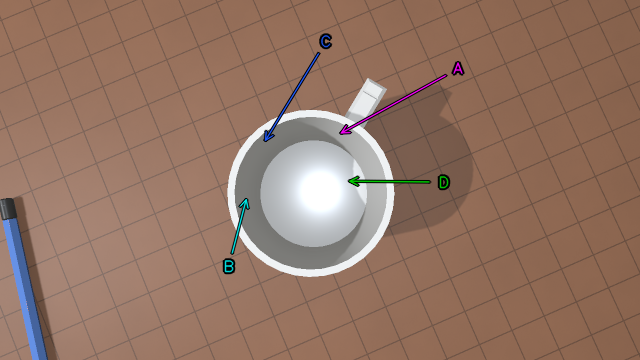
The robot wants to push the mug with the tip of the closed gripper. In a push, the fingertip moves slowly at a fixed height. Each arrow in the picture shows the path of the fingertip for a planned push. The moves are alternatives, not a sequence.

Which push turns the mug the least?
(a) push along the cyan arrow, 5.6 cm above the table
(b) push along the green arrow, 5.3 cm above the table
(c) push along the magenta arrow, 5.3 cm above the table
(b)
